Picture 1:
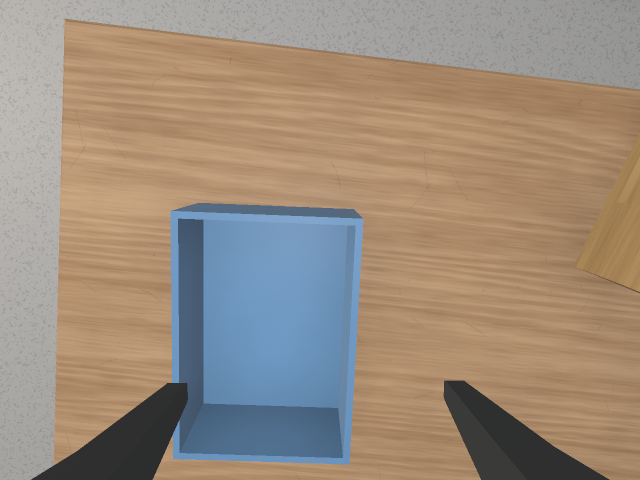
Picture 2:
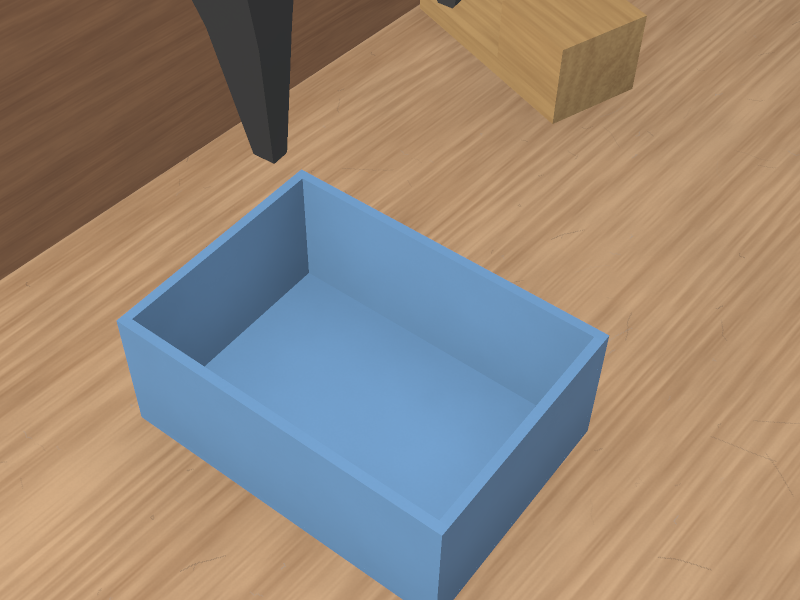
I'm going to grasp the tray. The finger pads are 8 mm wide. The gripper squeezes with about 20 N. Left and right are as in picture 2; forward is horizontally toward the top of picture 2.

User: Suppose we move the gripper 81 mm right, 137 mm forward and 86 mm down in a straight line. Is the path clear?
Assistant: Yes.
